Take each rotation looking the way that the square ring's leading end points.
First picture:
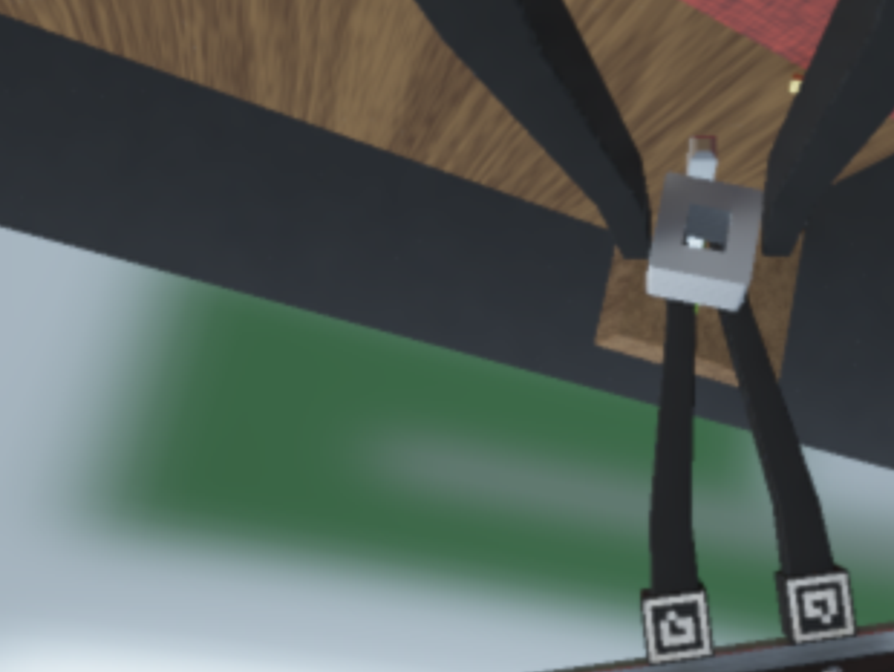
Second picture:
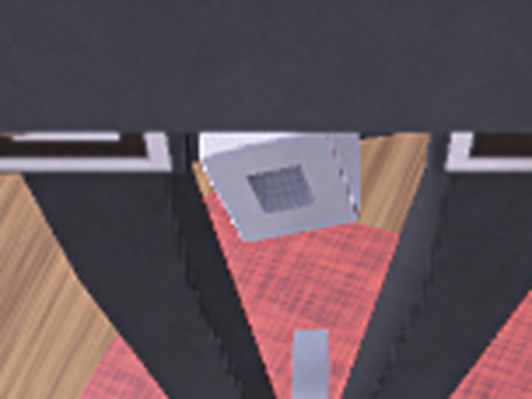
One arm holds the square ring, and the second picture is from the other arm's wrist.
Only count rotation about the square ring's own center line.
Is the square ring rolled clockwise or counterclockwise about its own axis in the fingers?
clockwise

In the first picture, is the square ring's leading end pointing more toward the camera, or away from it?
away

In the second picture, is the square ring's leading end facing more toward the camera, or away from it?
toward

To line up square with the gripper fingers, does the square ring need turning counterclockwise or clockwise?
counterclockwise
